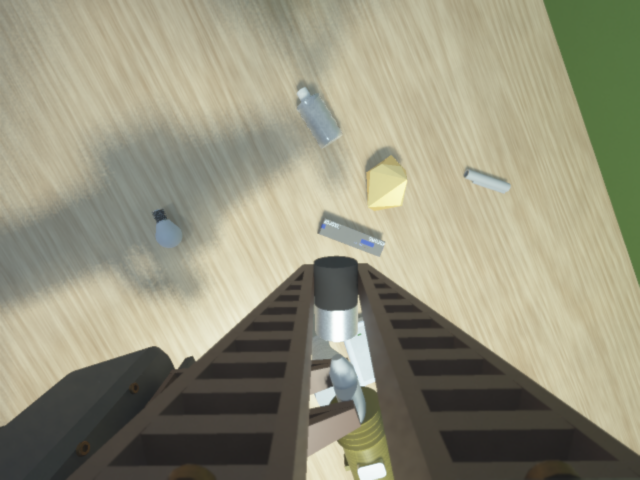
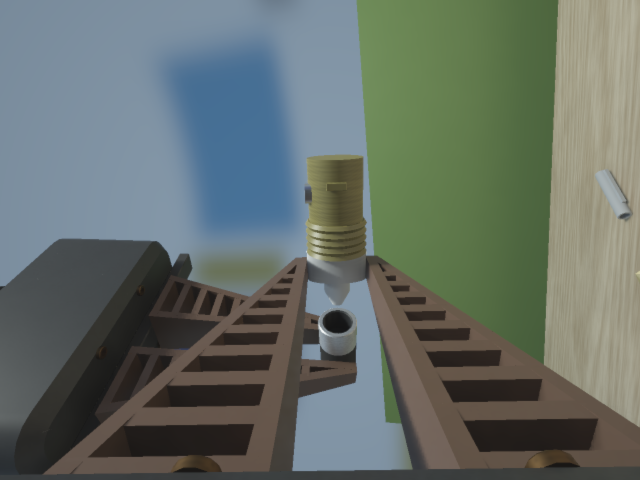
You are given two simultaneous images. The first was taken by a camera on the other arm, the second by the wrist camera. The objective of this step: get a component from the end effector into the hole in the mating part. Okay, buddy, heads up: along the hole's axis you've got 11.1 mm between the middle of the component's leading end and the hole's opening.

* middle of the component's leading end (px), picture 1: (337, 357)
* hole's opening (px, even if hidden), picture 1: (336, 331)
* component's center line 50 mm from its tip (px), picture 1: (370, 456)
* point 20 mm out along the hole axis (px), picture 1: (337, 376)
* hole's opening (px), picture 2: (337, 321)
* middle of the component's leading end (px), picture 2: (337, 302)
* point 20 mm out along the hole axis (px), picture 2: (337, 287)
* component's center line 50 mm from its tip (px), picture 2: (335, 180)
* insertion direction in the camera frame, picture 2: [0.04, 0.82, 0.58]
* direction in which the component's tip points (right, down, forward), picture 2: [0.03, 0.94, 0.33]
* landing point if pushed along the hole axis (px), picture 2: (337, 321)
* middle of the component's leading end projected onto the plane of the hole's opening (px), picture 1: (336, 331)

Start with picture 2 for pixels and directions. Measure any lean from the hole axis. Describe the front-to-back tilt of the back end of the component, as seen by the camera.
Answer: Leaning away from the camera

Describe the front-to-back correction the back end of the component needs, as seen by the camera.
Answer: Leaning toward the camera

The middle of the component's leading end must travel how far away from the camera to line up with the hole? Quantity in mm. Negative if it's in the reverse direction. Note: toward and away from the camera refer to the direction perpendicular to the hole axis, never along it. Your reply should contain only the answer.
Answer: -0.1

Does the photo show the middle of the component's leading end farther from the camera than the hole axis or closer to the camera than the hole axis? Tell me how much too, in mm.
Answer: farther, 0.1 mm

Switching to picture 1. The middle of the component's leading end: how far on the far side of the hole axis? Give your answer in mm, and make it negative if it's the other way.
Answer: 0.0

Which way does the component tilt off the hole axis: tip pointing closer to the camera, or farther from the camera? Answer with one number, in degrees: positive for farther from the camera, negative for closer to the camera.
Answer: -1.1

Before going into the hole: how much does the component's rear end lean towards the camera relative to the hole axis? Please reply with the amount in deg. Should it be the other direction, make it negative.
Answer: -1.1
